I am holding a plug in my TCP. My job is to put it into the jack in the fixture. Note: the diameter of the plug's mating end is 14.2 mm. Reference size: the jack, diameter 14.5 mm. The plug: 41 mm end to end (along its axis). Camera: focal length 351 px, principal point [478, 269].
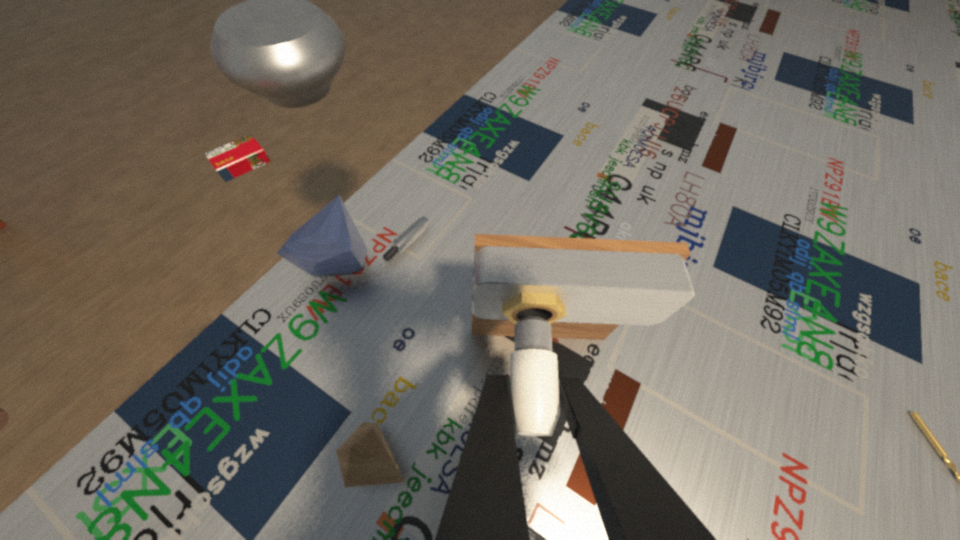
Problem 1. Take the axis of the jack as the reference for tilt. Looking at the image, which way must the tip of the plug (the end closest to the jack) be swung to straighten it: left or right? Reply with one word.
left
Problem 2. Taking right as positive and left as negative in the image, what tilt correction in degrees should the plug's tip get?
-2°
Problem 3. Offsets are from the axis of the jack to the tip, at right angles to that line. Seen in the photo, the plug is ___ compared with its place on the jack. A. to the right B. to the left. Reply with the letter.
B
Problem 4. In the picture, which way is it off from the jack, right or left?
left
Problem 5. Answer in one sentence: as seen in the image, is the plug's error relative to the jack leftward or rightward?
Its error is leftward.
